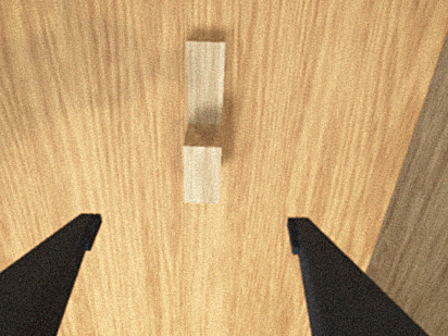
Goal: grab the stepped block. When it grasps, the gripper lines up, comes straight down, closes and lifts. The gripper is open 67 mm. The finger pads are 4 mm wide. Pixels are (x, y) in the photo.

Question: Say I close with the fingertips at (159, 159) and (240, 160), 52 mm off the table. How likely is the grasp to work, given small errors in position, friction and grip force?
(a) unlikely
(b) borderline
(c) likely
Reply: b
